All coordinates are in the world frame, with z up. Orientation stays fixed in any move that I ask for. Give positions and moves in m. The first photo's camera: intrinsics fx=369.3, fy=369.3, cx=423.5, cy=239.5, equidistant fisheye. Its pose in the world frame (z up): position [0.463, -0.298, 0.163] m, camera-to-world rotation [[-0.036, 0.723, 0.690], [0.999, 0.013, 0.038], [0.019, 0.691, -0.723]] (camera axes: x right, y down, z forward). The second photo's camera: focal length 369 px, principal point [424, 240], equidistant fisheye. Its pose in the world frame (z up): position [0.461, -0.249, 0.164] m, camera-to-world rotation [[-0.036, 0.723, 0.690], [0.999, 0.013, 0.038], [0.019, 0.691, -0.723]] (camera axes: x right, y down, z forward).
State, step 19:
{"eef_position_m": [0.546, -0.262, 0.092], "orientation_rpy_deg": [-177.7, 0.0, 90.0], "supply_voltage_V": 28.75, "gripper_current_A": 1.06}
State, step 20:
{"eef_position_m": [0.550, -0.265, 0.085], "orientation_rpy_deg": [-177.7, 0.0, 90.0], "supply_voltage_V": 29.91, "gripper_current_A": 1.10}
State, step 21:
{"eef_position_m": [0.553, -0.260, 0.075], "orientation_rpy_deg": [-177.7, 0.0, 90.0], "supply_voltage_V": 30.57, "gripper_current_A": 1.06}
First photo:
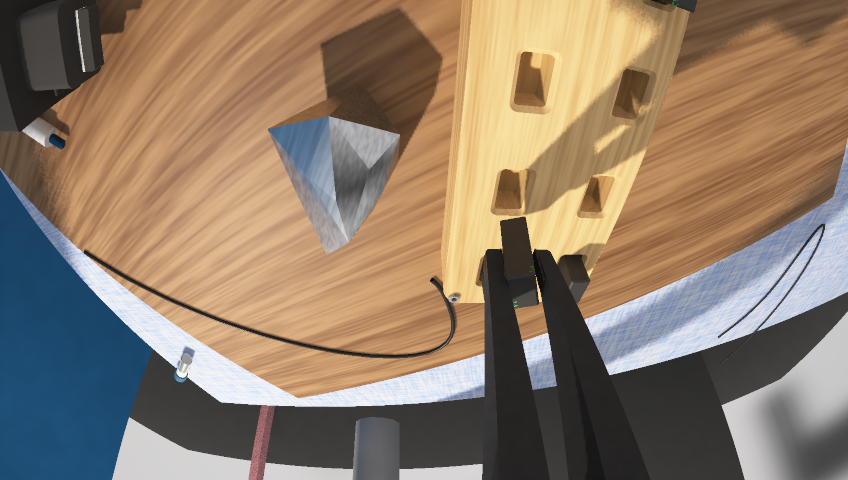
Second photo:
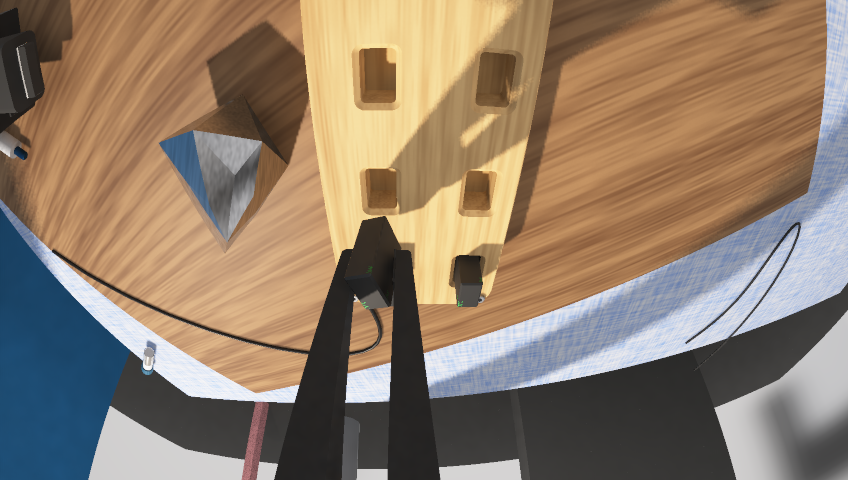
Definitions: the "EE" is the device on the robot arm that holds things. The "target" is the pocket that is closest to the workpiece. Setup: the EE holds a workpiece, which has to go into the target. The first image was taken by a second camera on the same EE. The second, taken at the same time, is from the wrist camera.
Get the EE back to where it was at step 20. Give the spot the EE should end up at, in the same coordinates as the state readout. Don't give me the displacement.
[0.550, -0.265, 0.085]
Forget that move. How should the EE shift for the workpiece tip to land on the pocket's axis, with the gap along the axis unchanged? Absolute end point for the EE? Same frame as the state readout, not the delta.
[0.542, -0.261, 0.075]
